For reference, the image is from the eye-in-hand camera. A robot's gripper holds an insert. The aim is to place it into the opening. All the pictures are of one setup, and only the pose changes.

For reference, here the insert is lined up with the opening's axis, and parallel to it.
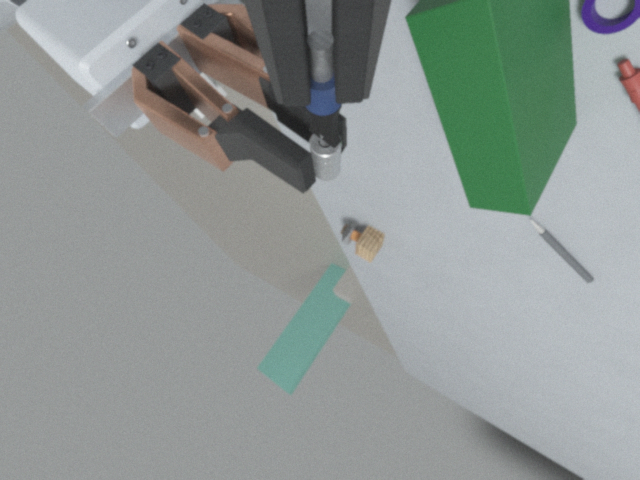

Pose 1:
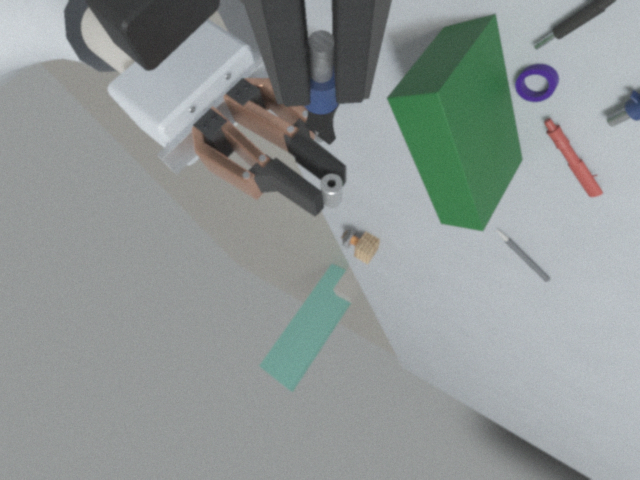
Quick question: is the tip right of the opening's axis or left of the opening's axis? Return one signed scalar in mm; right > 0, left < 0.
-4.7
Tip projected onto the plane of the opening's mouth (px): [324, 198]
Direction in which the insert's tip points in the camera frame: [-0.02, 0.24, 0.97]

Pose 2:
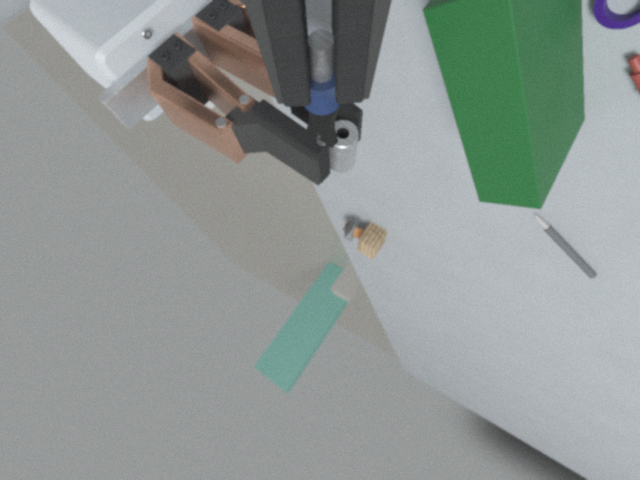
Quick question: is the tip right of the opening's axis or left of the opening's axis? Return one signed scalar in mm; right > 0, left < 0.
-8.7
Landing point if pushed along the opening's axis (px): [322, 141]
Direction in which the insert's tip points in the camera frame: [0.00, 0.28, 0.96]

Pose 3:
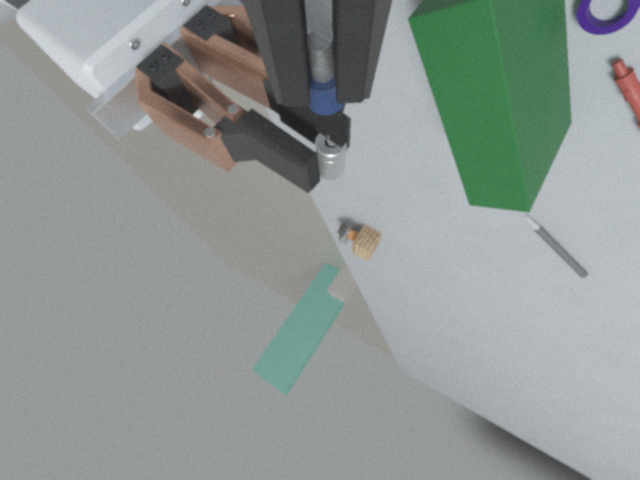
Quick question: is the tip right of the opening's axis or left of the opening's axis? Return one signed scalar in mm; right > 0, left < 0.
0.6
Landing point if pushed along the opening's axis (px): [332, 144]
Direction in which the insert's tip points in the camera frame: [0.09, 0.28, 0.96]

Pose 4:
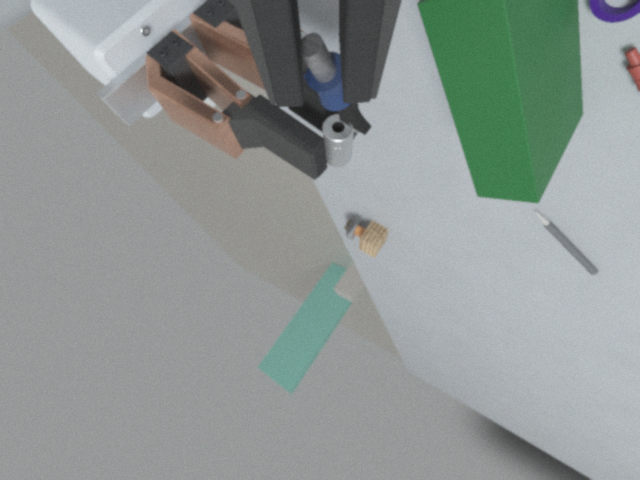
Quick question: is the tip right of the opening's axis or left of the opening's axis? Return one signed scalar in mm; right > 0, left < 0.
8.5
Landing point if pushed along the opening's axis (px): [357, 131]
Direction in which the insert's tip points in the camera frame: [0.34, 0.16, 0.93]

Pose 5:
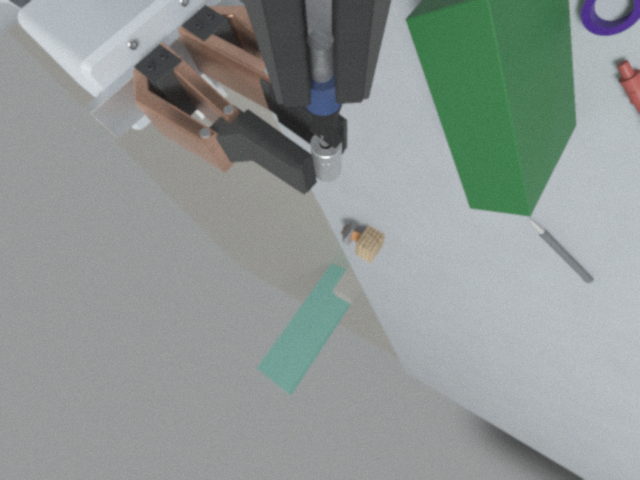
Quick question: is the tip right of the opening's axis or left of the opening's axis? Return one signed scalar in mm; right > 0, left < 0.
-0.1
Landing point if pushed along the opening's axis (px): [325, 143]
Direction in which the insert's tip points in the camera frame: [0.03, 0.29, 0.96]

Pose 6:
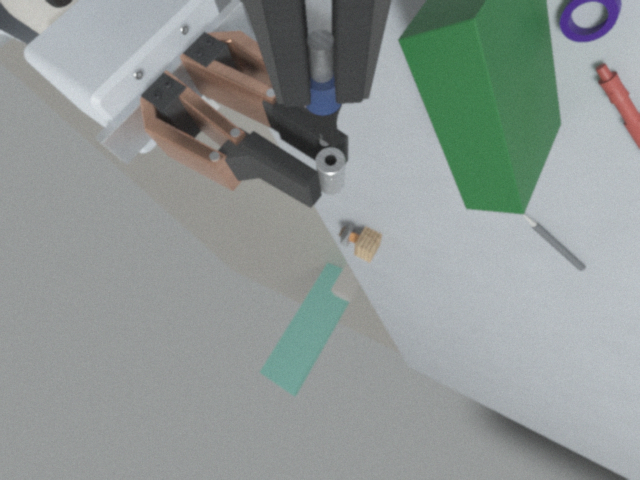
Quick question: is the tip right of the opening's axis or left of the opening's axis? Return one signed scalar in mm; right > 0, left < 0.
-2.0
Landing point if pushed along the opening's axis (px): [325, 154]
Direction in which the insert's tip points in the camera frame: [0.03, 0.28, 0.96]

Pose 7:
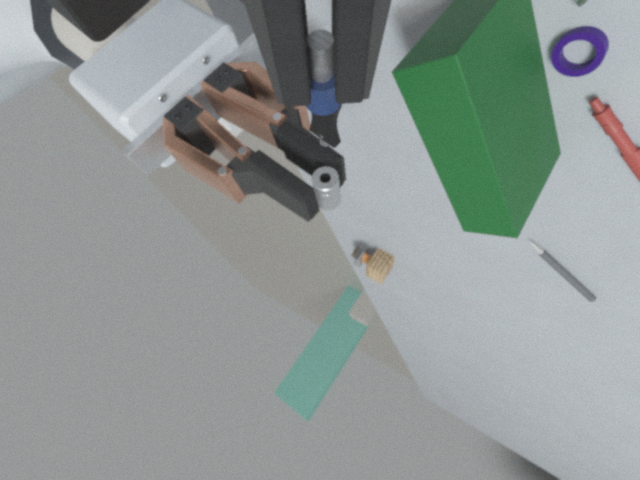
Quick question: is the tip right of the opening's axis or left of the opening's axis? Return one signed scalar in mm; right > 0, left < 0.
2.3
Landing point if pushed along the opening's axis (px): [329, 174]
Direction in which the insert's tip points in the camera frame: [0.03, 0.28, 0.96]
